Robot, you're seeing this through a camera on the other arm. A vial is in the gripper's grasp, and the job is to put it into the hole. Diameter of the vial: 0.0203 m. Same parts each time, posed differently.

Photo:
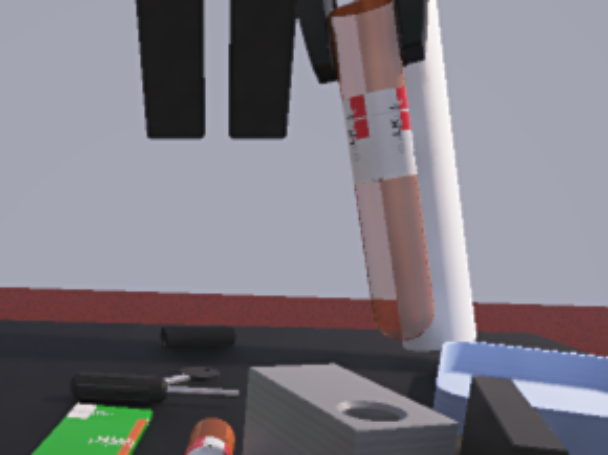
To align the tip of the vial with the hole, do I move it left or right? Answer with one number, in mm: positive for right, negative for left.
-9.0

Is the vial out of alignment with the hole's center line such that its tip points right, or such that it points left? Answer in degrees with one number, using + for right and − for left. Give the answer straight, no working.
14.5

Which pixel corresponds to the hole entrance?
(371, 410)

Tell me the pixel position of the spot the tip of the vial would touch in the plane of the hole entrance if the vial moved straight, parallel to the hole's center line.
(398, 413)

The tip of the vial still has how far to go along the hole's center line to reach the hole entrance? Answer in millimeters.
26.5 mm

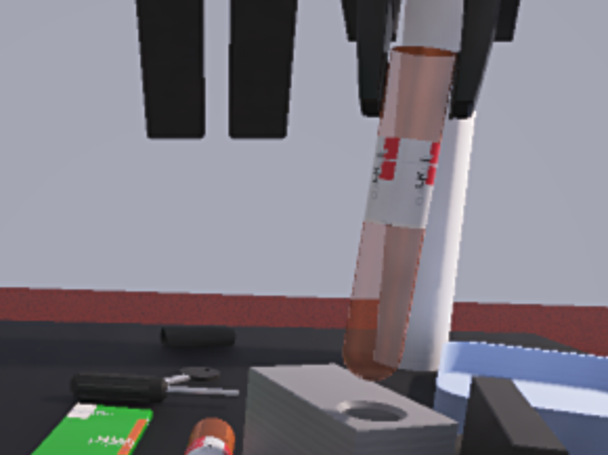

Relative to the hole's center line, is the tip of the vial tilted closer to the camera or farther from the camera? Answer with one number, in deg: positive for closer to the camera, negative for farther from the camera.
-0.4

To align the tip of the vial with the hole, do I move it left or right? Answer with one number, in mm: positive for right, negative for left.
2.7

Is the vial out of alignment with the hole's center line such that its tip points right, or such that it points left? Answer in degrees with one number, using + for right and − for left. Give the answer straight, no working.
-3.0

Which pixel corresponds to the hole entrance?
(371, 410)

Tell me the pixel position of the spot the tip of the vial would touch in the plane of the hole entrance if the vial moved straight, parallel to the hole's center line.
(364, 409)

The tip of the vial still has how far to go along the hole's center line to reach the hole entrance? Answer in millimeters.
10.8 mm

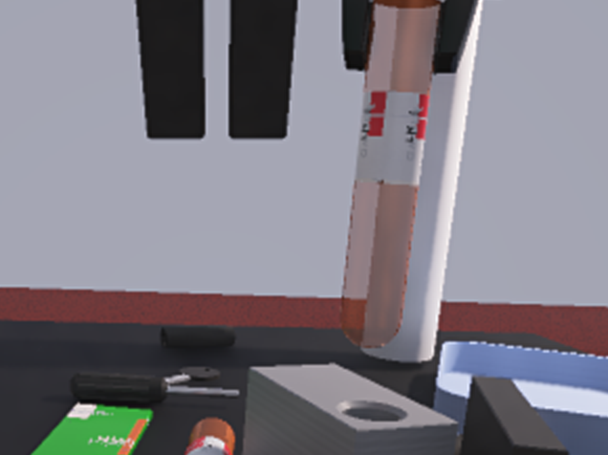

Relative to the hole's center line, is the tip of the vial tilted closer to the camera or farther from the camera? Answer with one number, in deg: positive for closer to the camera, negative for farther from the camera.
0.0

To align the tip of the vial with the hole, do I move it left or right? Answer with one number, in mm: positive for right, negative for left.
4.0

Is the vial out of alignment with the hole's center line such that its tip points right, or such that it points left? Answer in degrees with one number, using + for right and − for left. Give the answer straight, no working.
0.0

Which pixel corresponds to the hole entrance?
(371, 410)

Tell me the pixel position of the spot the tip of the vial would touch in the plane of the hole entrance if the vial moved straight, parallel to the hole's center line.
(359, 414)

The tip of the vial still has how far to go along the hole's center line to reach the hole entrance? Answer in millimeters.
23.7 mm

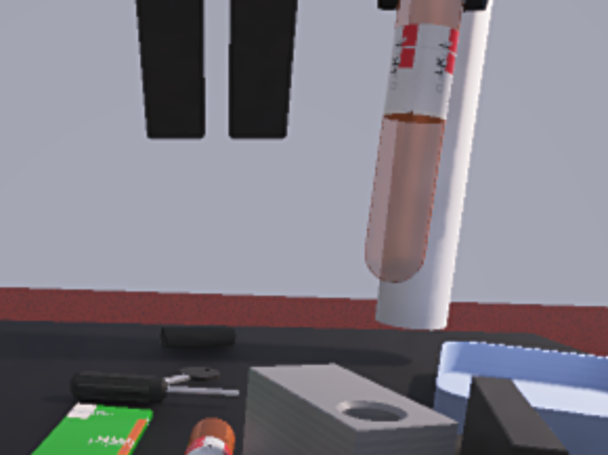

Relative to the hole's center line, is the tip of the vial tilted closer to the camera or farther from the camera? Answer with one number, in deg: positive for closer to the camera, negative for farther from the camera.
4.0

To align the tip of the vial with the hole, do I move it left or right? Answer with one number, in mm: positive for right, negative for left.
-1.1

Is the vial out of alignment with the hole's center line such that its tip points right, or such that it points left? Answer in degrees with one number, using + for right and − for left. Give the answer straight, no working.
-1.4

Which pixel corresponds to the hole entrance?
(371, 410)

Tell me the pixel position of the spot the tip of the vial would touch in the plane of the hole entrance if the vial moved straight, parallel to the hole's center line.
(375, 408)

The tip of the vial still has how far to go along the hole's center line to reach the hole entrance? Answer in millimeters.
44.9 mm

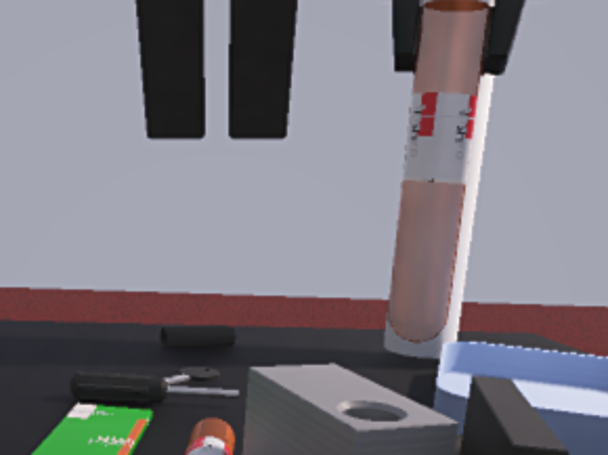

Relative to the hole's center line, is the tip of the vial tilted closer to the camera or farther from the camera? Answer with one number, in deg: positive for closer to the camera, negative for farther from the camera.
-0.1

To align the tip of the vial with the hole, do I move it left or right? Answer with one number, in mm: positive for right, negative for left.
-11.5

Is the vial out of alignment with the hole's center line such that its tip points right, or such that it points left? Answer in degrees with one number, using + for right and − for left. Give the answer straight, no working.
0.3

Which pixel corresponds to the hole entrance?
(371, 410)

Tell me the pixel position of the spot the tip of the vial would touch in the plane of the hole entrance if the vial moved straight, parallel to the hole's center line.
(405, 410)

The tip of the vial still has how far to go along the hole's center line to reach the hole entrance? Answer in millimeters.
25.1 mm

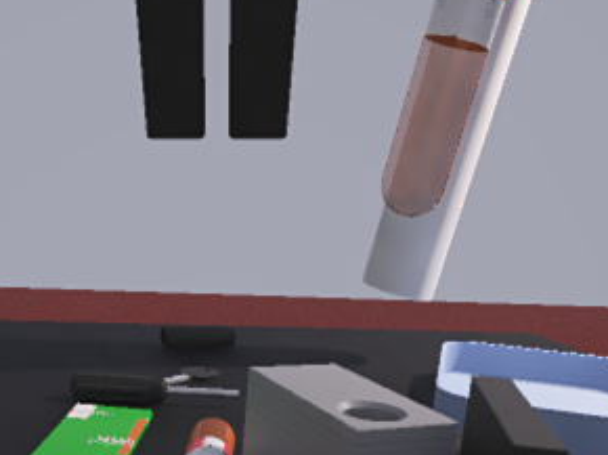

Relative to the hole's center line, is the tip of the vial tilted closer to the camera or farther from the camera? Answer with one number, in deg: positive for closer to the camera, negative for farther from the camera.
-0.6

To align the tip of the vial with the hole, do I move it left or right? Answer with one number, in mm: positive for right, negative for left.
-2.8

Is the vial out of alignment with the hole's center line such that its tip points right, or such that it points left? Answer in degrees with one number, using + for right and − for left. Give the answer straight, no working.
-10.3

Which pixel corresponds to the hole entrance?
(371, 410)

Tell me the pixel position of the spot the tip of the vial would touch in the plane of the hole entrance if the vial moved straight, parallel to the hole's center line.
(379, 412)

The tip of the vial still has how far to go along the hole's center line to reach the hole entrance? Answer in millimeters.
67.7 mm

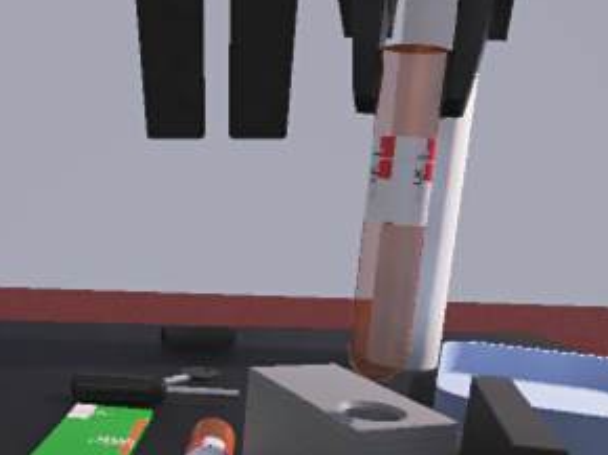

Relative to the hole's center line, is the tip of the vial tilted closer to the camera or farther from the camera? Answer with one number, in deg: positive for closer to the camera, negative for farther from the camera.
-0.1

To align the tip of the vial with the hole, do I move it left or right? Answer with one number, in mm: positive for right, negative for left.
0.1

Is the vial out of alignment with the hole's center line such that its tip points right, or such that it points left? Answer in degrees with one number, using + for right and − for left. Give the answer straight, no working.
-0.2

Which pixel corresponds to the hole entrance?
(371, 410)

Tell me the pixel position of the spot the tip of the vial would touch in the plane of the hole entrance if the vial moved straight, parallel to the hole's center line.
(371, 410)

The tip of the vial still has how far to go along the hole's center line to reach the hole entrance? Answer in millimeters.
11.2 mm

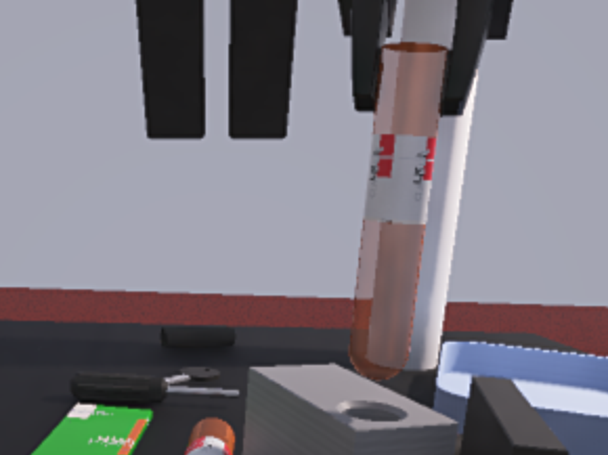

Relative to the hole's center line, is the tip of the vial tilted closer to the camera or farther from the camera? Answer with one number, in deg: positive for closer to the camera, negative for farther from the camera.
0.0

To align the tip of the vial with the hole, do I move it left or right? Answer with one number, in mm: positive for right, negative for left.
0.0

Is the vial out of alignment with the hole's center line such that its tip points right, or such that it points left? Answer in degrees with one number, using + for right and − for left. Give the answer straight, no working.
0.0

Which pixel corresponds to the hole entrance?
(371, 410)

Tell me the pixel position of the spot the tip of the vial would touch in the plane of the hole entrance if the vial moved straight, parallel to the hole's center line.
(371, 410)

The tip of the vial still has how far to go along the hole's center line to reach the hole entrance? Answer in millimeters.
11.7 mm
